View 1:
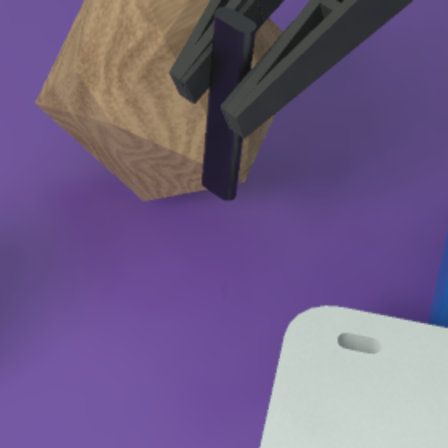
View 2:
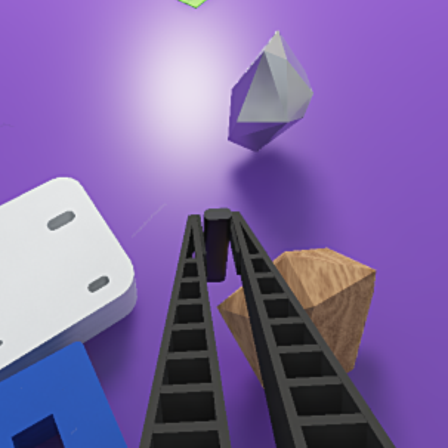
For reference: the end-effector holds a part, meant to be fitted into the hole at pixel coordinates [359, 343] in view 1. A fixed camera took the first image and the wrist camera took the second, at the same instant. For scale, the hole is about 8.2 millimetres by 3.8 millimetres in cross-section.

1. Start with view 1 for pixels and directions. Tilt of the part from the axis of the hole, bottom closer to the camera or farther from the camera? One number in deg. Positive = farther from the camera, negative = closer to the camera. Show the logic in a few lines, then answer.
Bottom at [218, 188]
30 mm back along its center line: [231, 62]
If it were straight, that would be at [231, 62]
The difference has a component of 0.0 px farther from the camera
At about 3.84 px/mm, that's 0.0 / 3.84 = 0.0 mm
Its rear end leans asin(0.0 / 30) = 0° that way
So: 0
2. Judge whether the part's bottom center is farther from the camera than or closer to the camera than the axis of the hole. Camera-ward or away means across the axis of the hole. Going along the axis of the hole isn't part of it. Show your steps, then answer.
View 1: bottom at [218, 188], hole at [359, 343]
View 2: bottom at [213, 277], hole at [98, 283]
Let g be the gap along the axis, d the offset away from view 1's camera, and s the offset to the right in view 1
s ≈ -31.1 mm
In view 1 it looks 21.5 mm out along the axis: 0.63 g + 0.77 d + 0.09 s = 21.5
In view 2 it looks -9.0 mm out along the axis: 0.44 g - 0.86 d - 0.25 s = -9.0
Solving: g = 9.1 mm, d = 24.1 mm
So: farther
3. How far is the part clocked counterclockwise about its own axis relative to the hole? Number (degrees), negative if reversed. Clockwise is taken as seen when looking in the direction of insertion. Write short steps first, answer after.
Across its bottom, its midline runs from [203, 178] to [234, 199]
Matched to the hole, that would run from [199, 184] to [238, 192]
So it's rolled about 30° clockwise
So: -30
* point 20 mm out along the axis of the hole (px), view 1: [379, 272]
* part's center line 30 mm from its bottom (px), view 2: [216, 229]
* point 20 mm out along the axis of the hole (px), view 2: [91, 256]
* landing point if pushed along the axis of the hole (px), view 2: [212, 289]
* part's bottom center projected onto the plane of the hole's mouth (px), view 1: [215, 221]
